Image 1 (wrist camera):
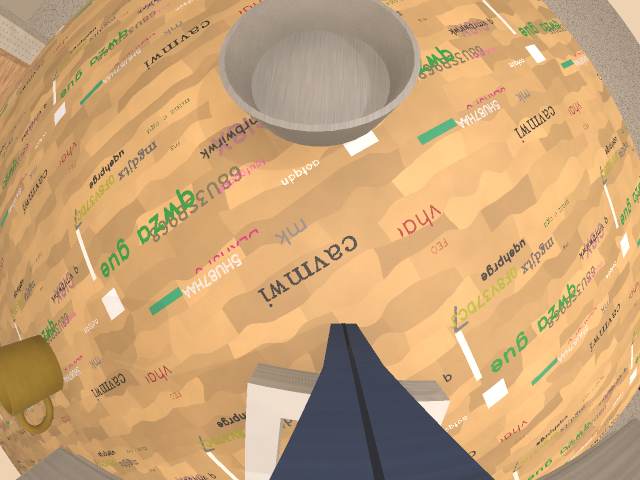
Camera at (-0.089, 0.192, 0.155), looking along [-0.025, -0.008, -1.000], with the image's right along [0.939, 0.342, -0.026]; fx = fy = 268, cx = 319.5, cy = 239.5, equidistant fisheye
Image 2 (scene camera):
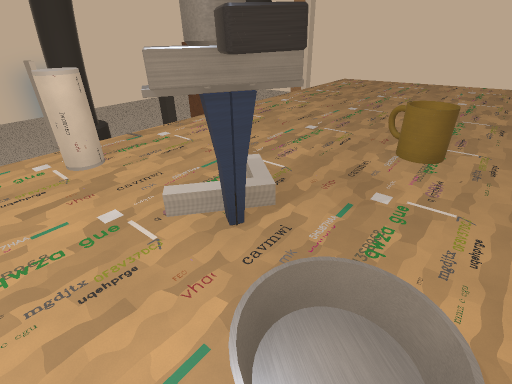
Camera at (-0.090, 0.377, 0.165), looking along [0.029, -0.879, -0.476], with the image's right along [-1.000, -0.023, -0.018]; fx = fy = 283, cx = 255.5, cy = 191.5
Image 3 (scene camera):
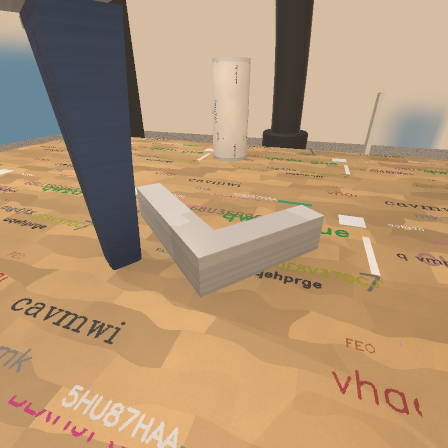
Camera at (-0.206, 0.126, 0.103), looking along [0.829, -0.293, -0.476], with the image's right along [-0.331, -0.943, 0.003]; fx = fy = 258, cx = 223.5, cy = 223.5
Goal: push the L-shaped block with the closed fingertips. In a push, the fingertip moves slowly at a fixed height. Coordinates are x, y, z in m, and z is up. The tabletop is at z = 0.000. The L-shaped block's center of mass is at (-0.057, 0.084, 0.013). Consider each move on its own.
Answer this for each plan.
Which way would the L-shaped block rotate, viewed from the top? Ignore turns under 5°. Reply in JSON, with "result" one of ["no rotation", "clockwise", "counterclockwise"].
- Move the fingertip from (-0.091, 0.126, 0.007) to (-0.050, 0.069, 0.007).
{"result": "counterclockwise"}
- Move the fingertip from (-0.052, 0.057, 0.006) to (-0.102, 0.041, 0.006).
{"result": "clockwise"}
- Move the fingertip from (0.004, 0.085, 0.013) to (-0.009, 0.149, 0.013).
{"result": "counterclockwise"}
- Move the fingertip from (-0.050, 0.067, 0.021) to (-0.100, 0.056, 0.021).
{"result": "clockwise"}
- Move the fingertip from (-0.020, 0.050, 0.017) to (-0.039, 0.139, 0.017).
{"result": "counterclockwise"}
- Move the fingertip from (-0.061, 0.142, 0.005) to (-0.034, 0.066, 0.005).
{"result": "clockwise"}
